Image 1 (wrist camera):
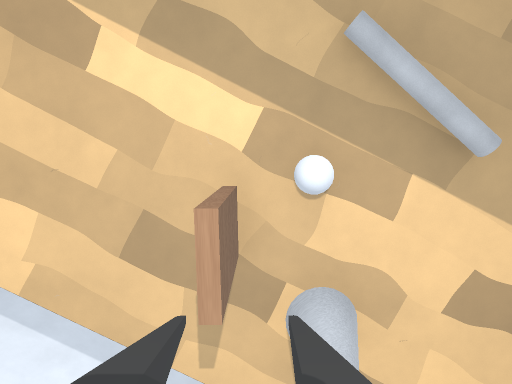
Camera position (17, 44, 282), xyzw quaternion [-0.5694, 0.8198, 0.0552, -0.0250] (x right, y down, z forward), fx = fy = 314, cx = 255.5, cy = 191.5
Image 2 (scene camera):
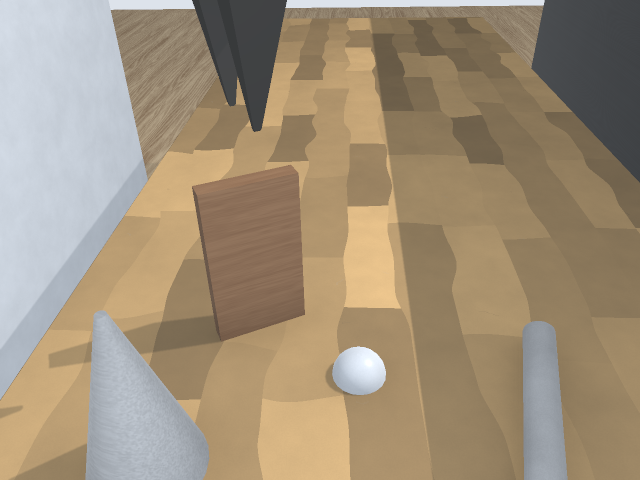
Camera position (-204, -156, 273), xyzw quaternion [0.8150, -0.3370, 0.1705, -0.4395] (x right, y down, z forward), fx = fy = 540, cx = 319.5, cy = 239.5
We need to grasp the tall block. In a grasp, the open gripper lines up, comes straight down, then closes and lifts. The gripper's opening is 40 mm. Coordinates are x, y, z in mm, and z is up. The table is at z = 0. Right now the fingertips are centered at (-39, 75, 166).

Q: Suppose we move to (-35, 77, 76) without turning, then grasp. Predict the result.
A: A finger hits the tall block on the way in.

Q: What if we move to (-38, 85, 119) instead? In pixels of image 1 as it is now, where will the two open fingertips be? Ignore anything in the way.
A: (190, 277) and (264, 276)

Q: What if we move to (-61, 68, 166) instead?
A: (223, 362) and (324, 362)

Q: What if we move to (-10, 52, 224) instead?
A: (169, 304) and (376, 303)

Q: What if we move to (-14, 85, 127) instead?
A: (167, 241) and (246, 240)

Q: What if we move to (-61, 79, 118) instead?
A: (216, 310) and (289, 310)

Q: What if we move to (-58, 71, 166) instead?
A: (213, 359) and (314, 359)

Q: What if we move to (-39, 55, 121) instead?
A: (241, 262) and (317, 262)

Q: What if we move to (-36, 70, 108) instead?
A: (217, 259) and (287, 259)
